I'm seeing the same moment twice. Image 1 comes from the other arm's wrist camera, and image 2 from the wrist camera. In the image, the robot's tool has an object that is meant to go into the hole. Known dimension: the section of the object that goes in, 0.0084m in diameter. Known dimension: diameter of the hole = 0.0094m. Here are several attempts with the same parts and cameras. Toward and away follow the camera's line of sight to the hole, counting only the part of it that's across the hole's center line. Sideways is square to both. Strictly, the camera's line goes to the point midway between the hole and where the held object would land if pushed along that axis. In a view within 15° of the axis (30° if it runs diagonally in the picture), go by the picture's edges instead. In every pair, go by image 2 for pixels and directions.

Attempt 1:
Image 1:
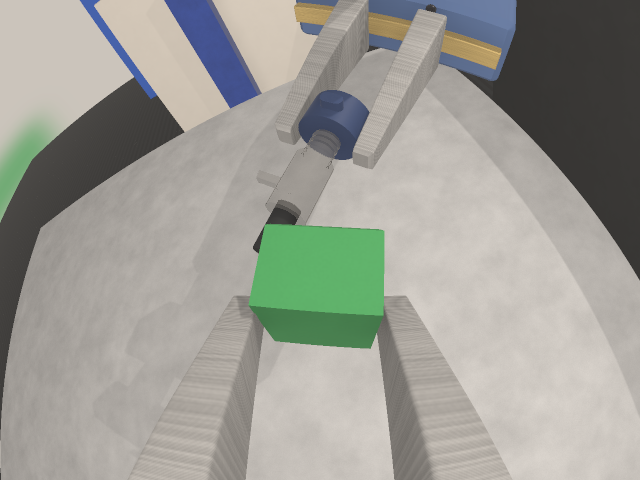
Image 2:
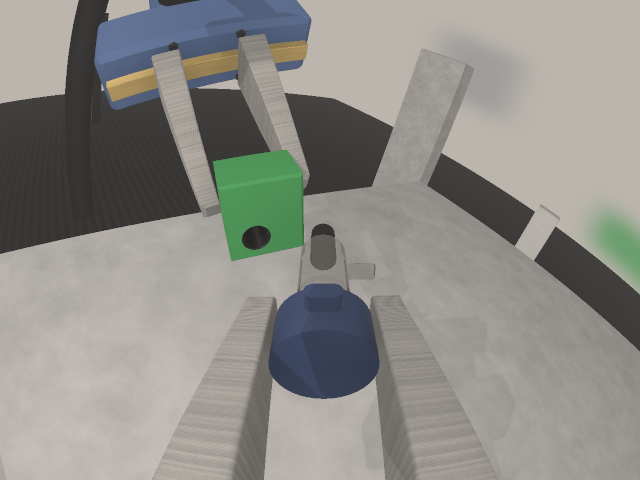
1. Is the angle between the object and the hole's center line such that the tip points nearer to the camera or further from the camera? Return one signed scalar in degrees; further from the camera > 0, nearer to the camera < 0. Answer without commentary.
16
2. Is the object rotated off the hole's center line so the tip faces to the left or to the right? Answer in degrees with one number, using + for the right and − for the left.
16
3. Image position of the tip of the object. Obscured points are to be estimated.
(323, 233)
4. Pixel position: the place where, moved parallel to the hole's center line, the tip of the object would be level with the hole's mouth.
(319, 228)

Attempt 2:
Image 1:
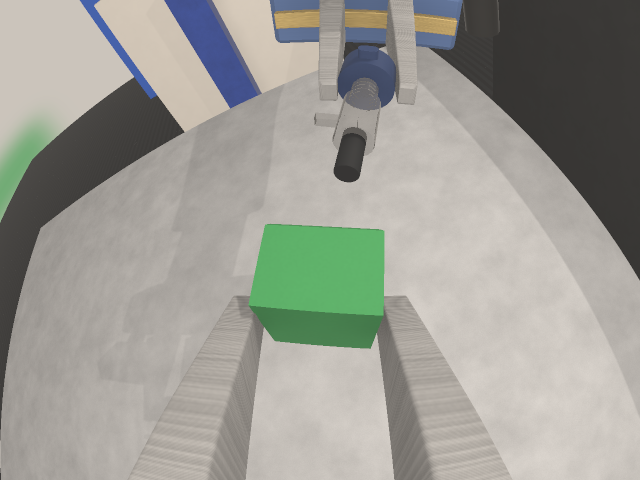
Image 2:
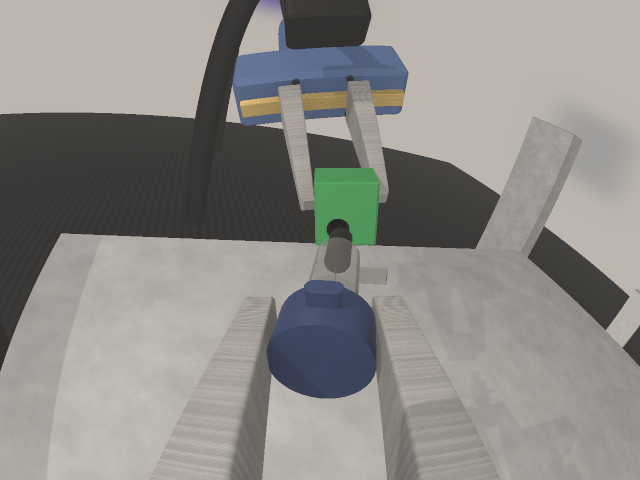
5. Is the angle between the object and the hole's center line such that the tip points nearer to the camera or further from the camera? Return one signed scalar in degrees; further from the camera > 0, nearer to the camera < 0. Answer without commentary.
3
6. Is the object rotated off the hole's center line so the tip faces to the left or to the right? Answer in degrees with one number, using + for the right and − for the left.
7
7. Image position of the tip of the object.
(341, 237)
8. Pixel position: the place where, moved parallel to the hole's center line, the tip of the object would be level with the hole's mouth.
(337, 208)

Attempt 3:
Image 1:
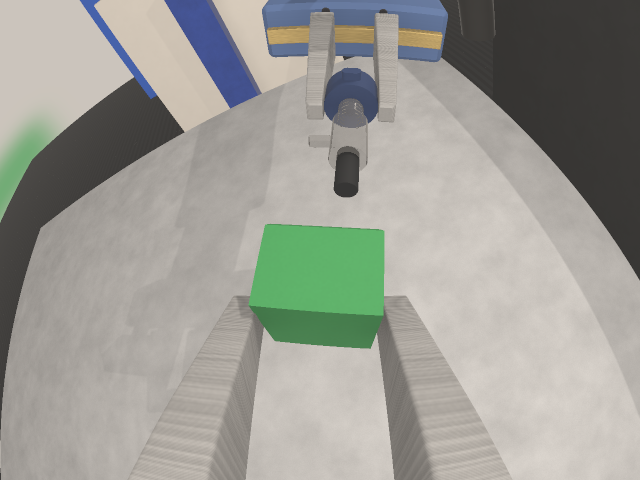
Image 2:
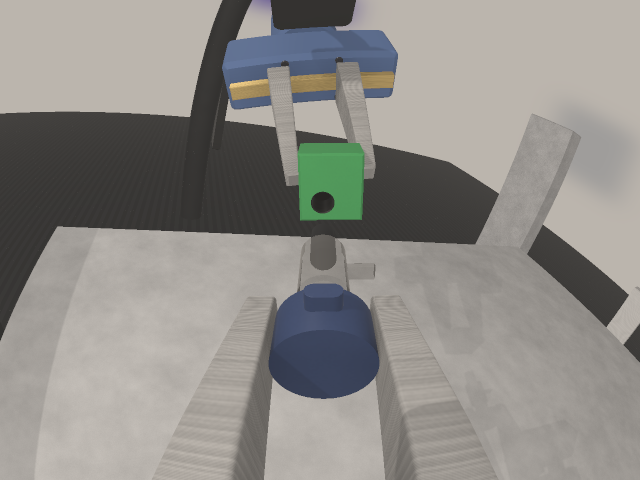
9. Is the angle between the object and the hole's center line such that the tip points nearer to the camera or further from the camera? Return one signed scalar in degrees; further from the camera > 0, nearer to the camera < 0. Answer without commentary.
0
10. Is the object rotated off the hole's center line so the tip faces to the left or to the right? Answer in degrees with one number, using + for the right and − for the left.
0
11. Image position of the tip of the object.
(323, 233)
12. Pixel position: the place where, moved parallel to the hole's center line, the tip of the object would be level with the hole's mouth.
(322, 202)

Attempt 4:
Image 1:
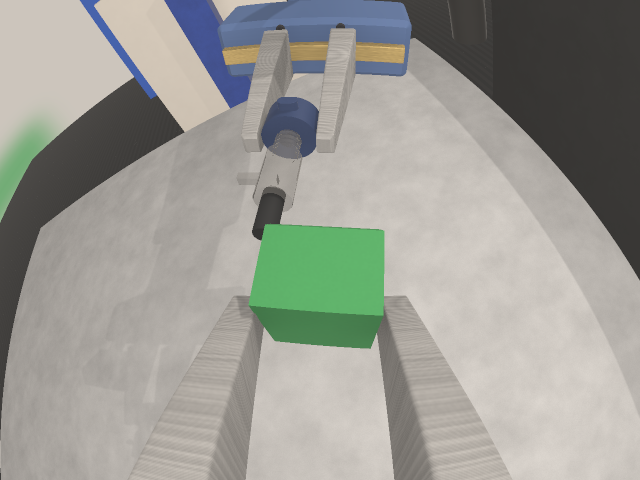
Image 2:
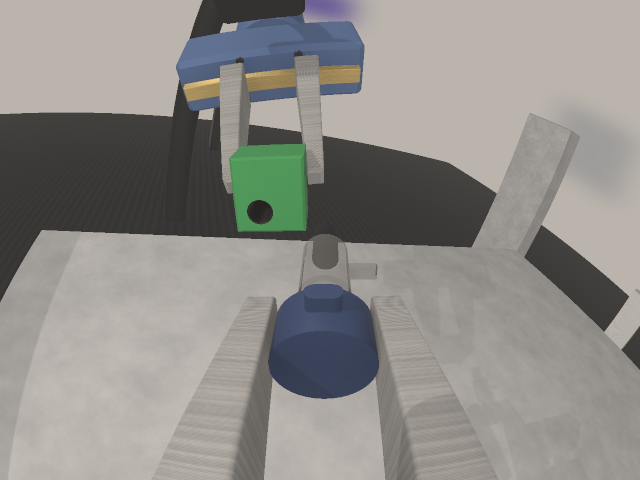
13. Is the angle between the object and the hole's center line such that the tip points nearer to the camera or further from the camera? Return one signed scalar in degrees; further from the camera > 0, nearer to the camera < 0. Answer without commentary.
-1
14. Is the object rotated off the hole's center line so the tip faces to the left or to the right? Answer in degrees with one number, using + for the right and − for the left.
1
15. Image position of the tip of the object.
(325, 232)
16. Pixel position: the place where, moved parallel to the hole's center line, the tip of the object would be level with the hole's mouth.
(325, 218)

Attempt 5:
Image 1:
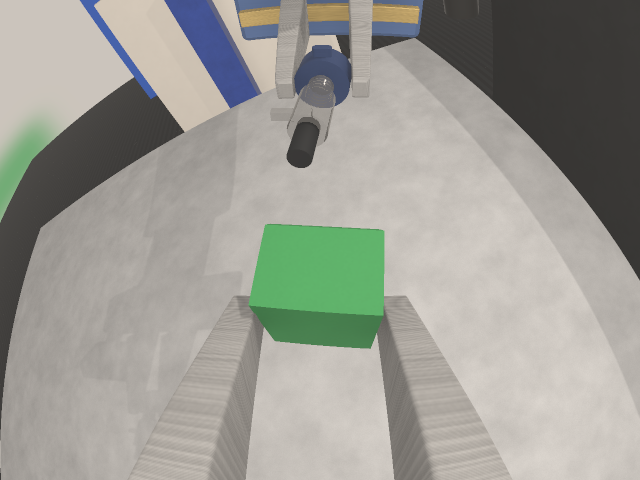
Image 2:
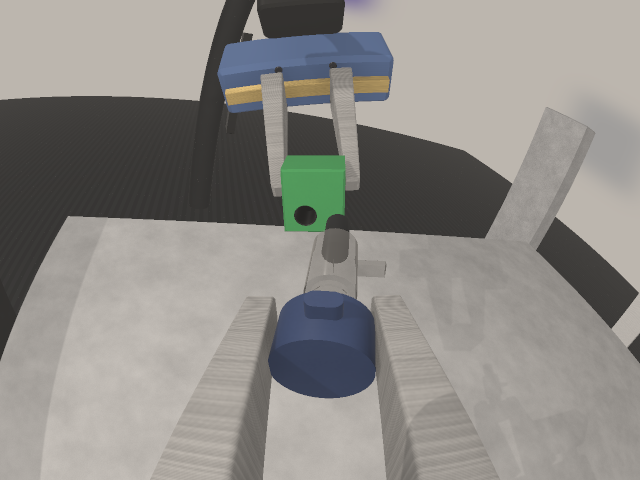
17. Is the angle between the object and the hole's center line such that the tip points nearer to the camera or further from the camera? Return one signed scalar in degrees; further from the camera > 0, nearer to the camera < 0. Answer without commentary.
-3
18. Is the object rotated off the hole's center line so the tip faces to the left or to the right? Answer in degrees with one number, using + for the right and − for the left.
3
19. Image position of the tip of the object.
(338, 223)
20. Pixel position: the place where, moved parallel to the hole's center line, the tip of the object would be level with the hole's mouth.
(338, 190)

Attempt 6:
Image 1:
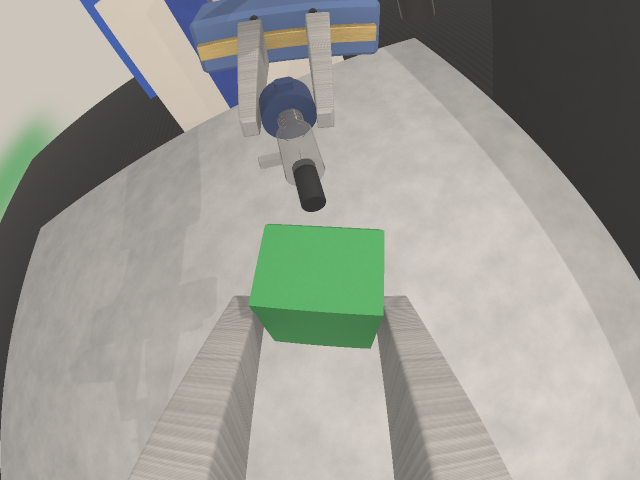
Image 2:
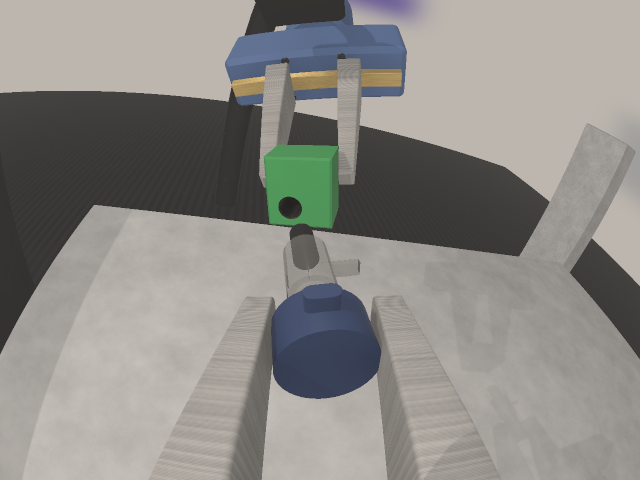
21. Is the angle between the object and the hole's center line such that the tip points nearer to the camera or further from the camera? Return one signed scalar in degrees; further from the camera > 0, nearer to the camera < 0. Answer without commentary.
9
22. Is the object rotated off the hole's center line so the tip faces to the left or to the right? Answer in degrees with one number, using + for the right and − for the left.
-16
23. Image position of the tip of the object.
(301, 233)
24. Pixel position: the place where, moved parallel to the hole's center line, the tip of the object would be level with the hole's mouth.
(313, 208)
